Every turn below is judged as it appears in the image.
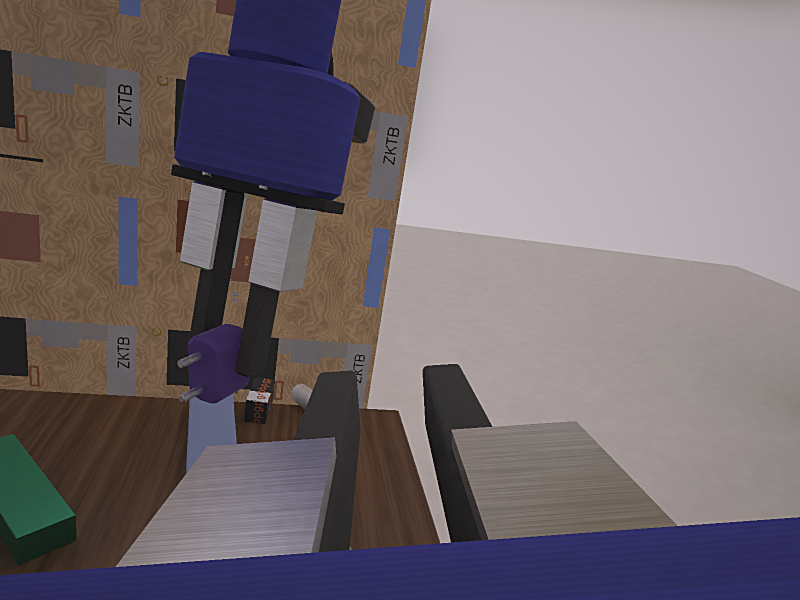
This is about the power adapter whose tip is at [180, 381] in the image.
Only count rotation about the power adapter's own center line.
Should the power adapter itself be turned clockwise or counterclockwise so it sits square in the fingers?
Clockwise

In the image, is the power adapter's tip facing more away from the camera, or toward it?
Toward
